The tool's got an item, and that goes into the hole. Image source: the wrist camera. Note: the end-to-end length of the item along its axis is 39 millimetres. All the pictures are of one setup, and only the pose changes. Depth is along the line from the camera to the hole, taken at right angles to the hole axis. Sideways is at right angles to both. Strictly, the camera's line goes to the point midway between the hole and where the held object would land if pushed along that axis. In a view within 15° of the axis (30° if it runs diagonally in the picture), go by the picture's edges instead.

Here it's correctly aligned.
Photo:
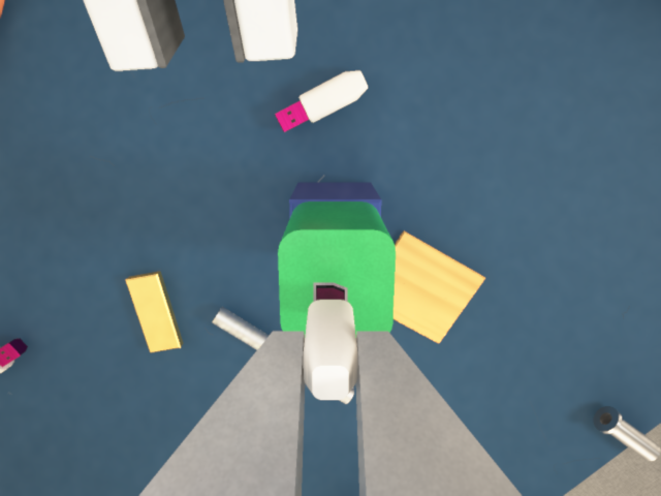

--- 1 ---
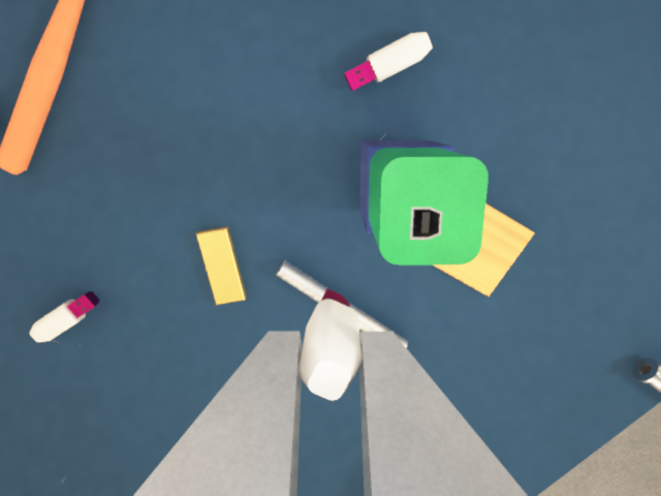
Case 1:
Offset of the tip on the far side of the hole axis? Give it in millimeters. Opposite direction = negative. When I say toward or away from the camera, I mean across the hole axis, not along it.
7.5
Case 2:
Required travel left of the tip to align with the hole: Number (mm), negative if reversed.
-33.0
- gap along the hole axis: 19.6 mm

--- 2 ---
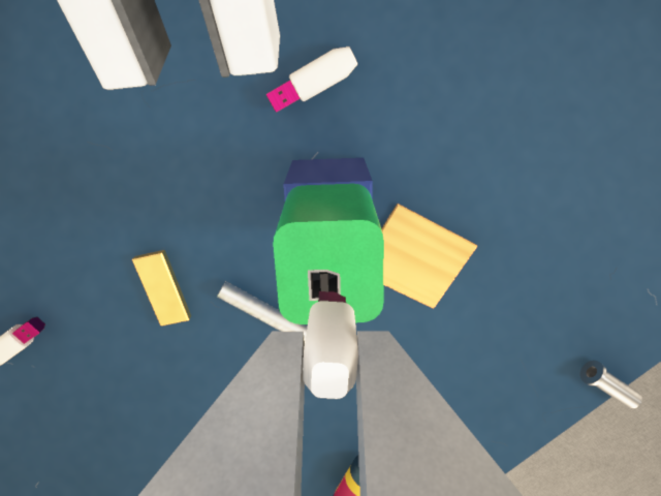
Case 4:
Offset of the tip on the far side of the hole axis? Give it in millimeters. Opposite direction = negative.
0.6
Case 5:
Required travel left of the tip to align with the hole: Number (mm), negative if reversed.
2.1
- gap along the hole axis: 11.0 mm

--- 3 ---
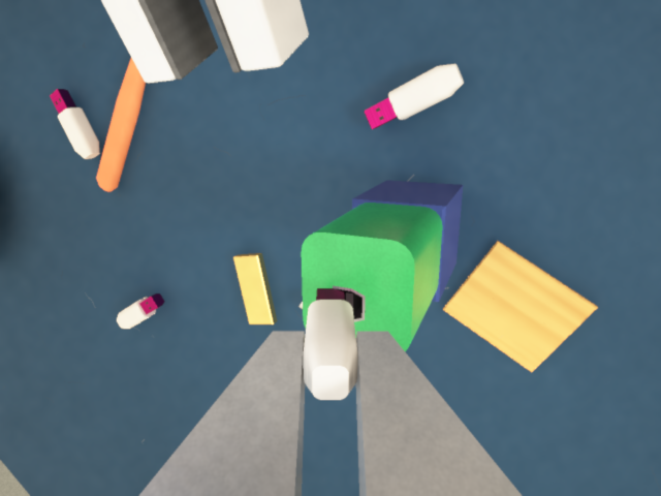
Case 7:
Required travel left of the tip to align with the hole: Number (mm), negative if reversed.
-4.2
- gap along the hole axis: 1.5 mm

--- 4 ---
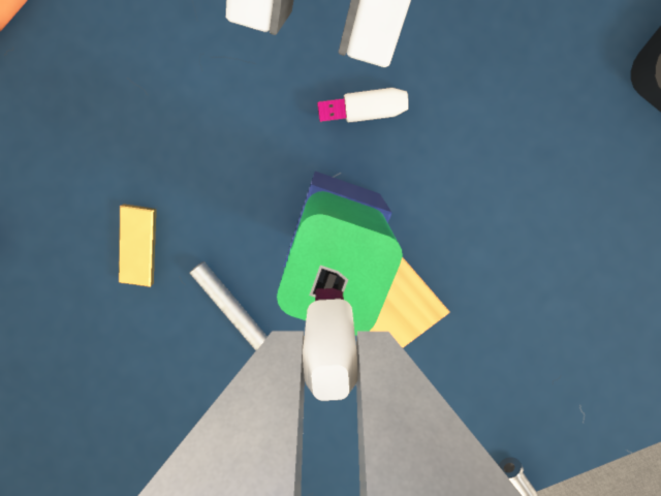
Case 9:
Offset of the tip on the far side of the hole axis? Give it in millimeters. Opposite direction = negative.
0.2
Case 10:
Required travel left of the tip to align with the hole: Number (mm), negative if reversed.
0.2
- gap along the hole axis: 11.9 mm
